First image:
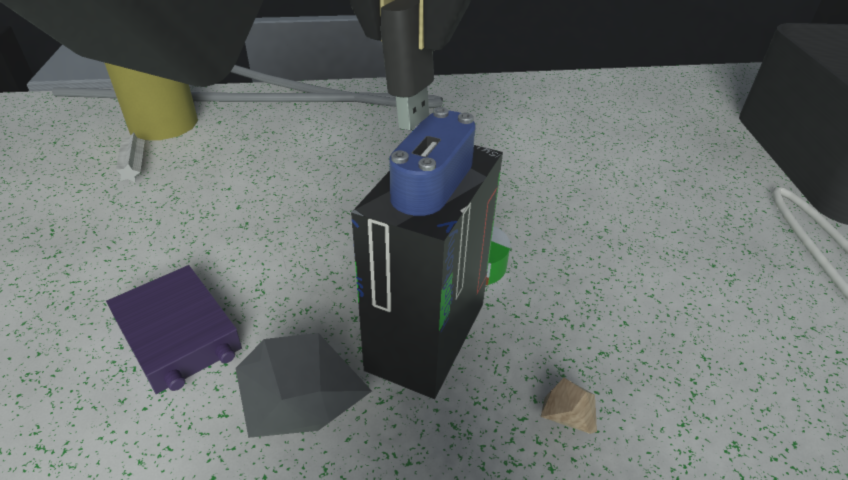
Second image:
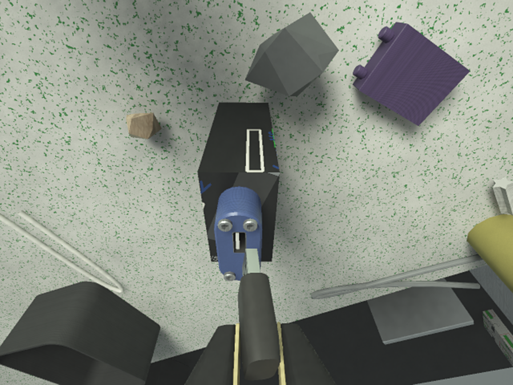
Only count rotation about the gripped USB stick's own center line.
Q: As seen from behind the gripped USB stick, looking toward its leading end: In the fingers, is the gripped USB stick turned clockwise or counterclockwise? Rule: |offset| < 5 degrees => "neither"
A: clockwise
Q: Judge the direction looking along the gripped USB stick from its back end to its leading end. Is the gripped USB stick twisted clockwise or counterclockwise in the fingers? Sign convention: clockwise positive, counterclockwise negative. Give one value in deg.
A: 9
